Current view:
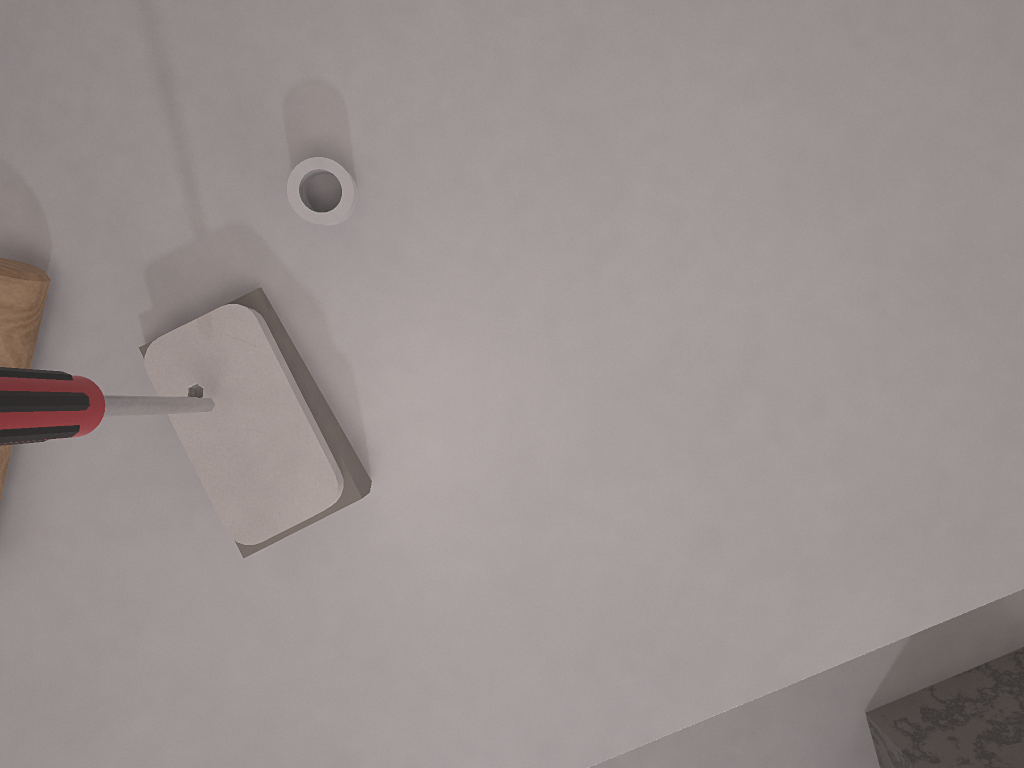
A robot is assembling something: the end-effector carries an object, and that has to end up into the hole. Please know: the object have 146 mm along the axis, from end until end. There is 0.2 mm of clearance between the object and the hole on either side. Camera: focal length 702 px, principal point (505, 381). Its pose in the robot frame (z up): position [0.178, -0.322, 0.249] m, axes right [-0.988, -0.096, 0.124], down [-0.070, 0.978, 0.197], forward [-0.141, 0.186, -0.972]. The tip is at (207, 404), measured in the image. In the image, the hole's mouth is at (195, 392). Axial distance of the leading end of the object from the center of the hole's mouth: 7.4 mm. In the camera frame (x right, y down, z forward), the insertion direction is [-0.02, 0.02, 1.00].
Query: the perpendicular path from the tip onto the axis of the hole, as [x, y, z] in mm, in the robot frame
[7.1, -3.2, -1.6]
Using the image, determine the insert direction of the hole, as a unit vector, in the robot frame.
[-0.13, 0.21, -0.97]
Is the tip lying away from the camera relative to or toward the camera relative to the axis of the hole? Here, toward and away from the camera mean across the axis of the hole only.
Toward
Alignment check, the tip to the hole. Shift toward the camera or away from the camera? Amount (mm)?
Away, 7 mm
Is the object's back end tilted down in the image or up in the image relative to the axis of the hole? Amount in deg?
Up, 1°
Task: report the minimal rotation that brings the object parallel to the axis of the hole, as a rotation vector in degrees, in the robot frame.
[-1, 1, 0]
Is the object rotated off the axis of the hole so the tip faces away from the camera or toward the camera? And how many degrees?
Away, 1°
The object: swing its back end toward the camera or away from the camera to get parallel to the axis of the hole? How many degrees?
Away, 1°
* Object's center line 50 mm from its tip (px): (124, 405)
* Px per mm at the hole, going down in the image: 3.1
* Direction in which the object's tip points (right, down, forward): [-0.03, 0.03, 1.00]
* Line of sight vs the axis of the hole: 23°
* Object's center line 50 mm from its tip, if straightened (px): (121, 407)
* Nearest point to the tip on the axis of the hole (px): (185, 392)
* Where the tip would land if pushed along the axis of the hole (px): (217, 404)
